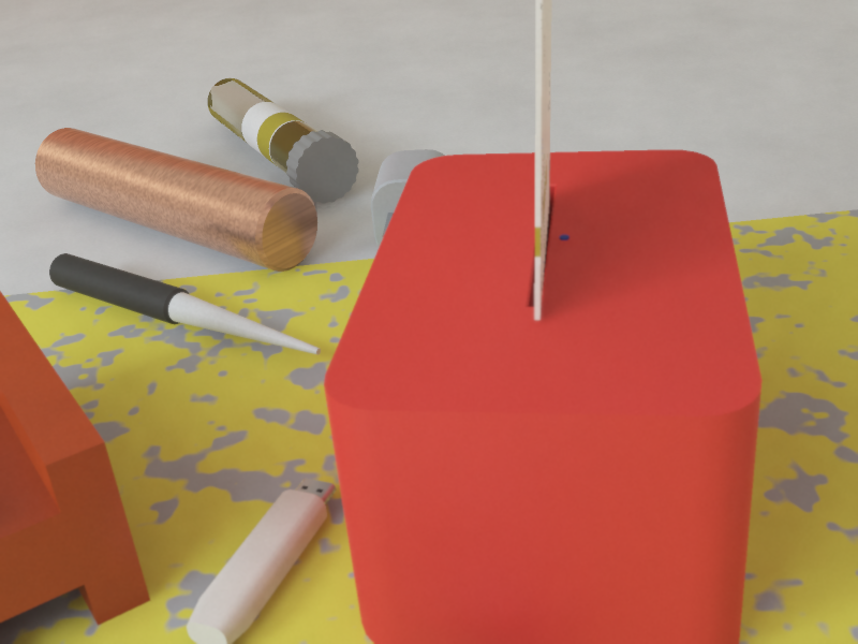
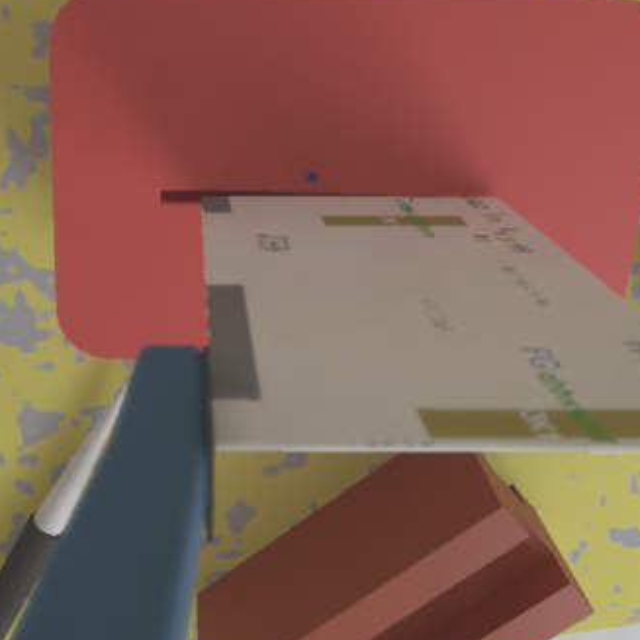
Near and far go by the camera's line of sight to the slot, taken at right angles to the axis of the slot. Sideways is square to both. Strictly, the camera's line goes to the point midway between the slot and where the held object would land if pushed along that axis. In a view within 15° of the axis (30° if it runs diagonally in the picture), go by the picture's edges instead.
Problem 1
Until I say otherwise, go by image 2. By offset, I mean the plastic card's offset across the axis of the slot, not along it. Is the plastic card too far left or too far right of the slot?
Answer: right

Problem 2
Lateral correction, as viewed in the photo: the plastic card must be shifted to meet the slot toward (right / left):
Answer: Left

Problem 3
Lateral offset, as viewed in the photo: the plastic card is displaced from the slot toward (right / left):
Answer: Right

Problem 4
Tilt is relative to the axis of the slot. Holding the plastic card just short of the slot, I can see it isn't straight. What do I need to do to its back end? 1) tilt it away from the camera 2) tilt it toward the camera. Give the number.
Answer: 1

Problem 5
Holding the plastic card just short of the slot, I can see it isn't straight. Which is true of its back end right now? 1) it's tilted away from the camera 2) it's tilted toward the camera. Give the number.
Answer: 2

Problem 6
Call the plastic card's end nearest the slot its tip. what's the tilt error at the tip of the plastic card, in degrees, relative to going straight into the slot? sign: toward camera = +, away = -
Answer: -2°
